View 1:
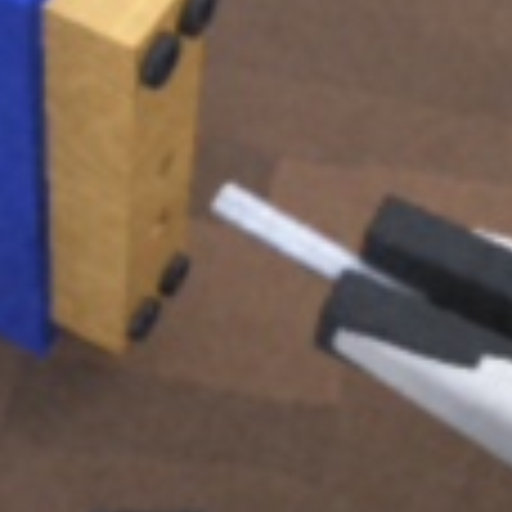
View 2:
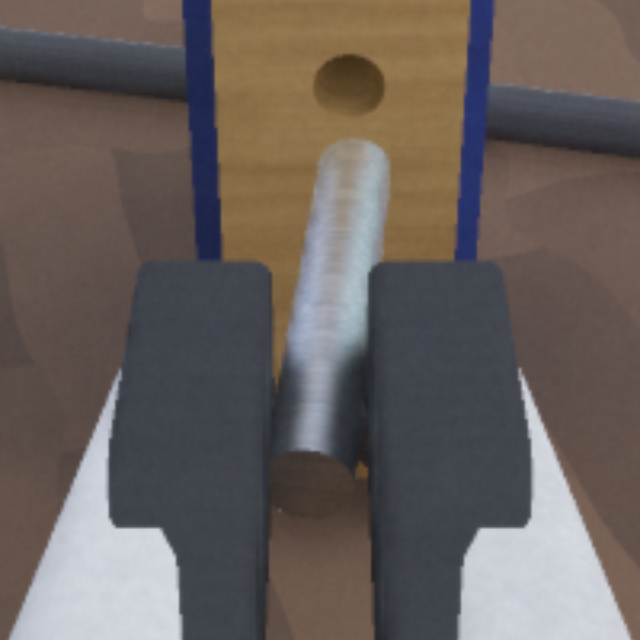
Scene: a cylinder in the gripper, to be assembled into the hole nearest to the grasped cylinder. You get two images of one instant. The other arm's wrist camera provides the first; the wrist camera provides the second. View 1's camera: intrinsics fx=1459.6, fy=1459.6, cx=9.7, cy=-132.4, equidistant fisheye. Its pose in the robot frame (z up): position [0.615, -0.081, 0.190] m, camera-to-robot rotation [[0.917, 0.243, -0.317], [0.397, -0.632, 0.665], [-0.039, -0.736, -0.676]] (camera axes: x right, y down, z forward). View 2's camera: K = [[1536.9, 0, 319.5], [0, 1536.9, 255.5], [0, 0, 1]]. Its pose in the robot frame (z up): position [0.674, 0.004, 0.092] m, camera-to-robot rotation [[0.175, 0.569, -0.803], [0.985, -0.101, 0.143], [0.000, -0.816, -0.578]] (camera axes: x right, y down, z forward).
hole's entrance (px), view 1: (165, 166)
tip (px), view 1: (221, 199)
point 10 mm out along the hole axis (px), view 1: (236, 200)
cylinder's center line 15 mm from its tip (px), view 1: (324, 258)
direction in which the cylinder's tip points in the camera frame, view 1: [-0.78, -0.41, 0.48]
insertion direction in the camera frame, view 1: [-0.83, -0.35, 0.43]
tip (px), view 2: (354, 169)
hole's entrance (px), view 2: (349, 86)
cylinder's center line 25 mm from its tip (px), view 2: (314, 437)
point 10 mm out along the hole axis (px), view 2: (351, 166)
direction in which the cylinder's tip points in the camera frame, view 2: [0.10, -0.58, 0.81]
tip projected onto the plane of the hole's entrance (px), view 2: (352, 106)
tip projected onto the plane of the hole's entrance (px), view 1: (165, 172)

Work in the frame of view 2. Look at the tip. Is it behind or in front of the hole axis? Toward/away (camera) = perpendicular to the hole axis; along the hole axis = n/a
behind

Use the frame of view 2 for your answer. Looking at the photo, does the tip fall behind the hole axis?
yes

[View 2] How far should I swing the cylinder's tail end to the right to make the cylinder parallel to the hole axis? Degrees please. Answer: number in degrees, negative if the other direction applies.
6
